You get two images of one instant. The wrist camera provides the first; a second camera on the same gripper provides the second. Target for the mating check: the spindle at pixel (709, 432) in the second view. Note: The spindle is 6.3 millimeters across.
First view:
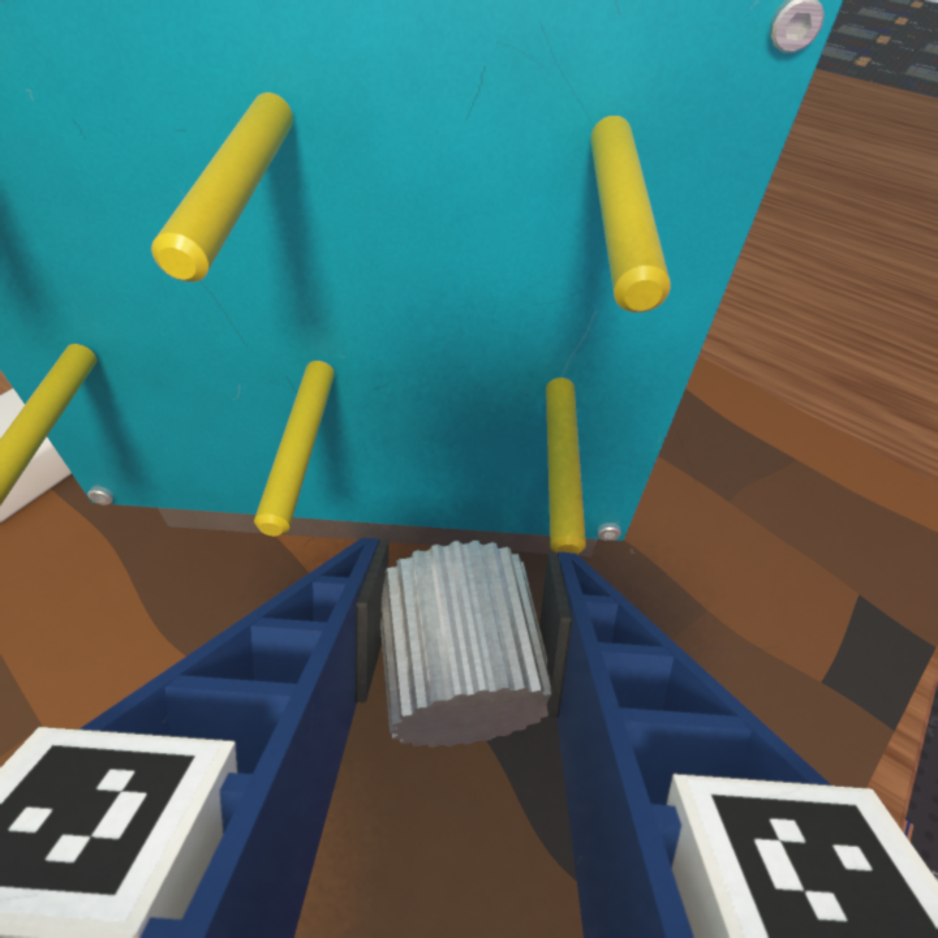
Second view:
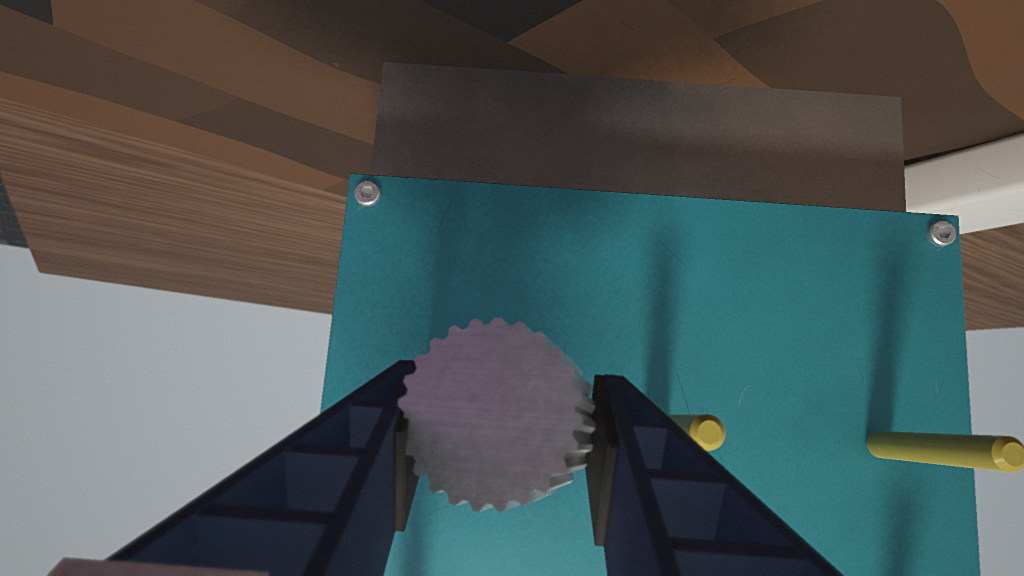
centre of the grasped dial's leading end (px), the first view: (451, 580)
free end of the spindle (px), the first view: (270, 529)
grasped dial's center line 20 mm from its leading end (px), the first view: (471, 697)
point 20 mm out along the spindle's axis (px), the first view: (237, 632)
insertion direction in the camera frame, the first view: [0.06, -0.76, 0.64]
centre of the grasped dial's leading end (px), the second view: (522, 419)
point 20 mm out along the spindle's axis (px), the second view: (750, 435)
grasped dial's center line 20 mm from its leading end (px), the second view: (493, 412)
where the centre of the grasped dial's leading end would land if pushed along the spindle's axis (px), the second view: (521, 418)
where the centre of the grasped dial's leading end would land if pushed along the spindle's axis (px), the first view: (454, 542)

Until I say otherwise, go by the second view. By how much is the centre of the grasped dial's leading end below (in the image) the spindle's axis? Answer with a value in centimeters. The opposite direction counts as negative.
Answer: -0.2

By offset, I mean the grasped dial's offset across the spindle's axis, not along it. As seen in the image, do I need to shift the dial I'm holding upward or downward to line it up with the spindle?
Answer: downward

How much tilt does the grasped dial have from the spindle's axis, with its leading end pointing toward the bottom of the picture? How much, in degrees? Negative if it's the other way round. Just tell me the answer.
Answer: 2.6

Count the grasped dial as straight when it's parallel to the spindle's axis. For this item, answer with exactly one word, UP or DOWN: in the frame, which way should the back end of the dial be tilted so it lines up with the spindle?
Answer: DOWN

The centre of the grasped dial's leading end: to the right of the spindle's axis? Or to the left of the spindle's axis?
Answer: left

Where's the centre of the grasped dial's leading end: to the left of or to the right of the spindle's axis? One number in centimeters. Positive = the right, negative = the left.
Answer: -3.3

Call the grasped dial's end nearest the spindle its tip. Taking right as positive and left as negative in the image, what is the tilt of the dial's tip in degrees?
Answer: 12.9°

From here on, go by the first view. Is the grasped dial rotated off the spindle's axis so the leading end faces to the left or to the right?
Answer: left

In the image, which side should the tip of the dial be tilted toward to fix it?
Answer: Right
